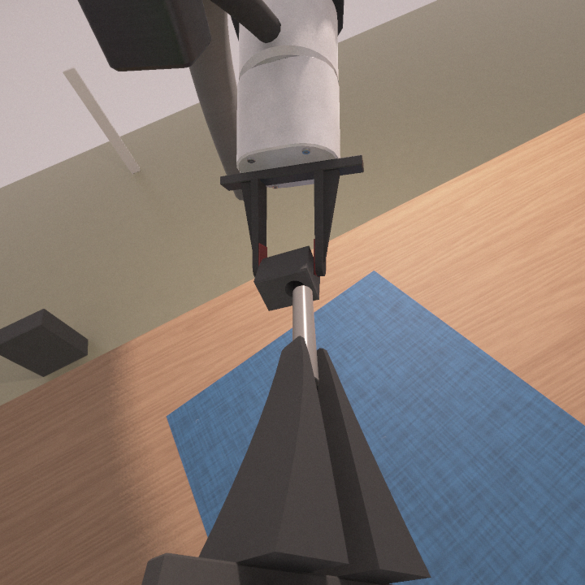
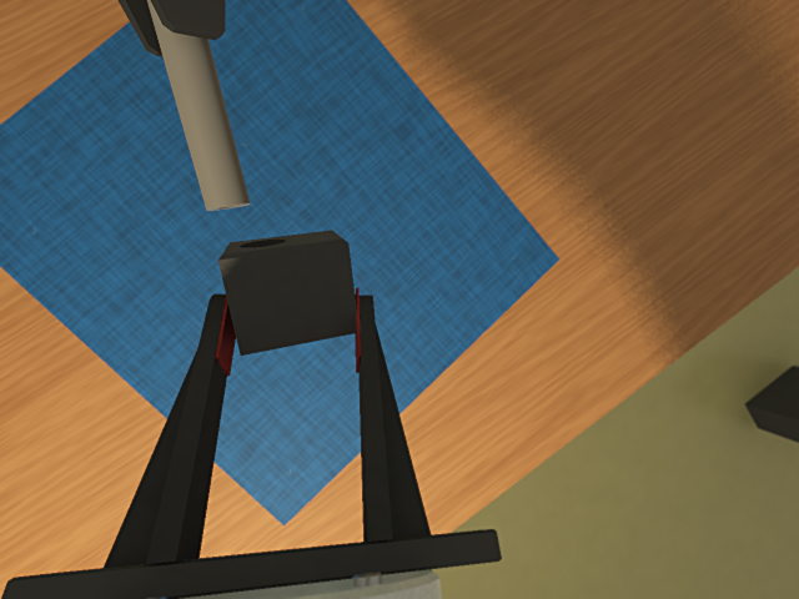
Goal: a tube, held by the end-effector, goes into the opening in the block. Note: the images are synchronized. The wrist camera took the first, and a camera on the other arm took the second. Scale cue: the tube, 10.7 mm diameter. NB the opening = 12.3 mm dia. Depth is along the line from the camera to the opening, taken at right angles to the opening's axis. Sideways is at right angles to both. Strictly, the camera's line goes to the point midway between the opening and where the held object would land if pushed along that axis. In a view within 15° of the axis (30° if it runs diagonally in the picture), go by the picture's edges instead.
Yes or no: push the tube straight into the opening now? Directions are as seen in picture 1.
No. Swing the tube's back end 6° left and 4° towards the camera, pivoting on its tip. Move the tube 4 mm left and 6 mm away from the camera. Then slide it straight in.
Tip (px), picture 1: (302, 293)
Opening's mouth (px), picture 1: (295, 289)
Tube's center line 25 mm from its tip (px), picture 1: (303, 327)
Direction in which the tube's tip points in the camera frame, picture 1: [0.00, -0.65, 0.76]
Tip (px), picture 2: (229, 207)
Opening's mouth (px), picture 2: (263, 243)
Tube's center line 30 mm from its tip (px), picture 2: (194, 79)
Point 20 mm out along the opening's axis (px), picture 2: (248, 167)
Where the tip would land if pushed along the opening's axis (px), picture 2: (238, 248)
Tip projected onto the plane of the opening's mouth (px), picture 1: (303, 282)
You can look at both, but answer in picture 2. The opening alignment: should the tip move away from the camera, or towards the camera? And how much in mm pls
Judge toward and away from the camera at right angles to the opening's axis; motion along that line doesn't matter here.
Away, 3 mm
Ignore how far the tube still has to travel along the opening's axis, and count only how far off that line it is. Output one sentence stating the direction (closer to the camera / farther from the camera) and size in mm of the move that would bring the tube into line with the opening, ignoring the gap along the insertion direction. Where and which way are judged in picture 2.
Move it 3 mm farther from the camera.
